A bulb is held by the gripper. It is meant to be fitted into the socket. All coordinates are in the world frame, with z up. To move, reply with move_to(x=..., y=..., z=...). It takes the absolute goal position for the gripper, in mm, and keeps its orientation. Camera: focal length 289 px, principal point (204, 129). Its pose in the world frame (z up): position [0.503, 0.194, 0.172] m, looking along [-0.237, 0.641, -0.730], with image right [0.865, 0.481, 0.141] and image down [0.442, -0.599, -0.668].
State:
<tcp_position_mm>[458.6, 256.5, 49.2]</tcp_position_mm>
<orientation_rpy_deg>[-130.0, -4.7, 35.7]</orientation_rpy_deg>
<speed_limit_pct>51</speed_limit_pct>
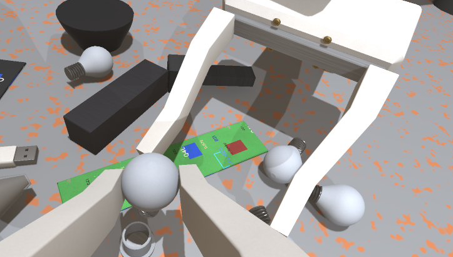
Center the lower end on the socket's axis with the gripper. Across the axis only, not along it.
move_to(x=459.0, y=245.6, z=49.2)
